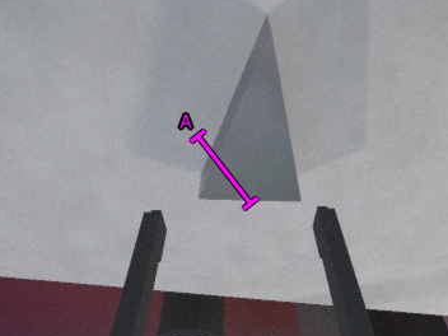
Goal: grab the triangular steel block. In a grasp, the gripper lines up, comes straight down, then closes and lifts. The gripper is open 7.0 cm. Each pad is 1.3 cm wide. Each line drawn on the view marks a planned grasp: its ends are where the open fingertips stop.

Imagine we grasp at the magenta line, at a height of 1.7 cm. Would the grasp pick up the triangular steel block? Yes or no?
No
